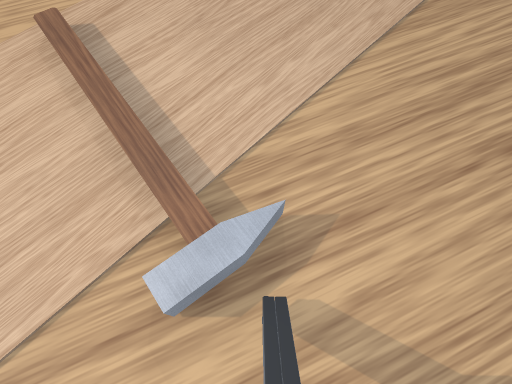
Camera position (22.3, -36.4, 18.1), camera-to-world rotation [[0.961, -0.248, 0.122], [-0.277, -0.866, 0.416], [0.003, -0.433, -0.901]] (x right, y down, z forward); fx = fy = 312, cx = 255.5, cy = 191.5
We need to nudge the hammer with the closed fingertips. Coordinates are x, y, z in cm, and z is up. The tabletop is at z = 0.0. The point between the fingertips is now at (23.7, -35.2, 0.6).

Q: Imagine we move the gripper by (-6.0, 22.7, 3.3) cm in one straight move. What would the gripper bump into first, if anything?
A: The hammer
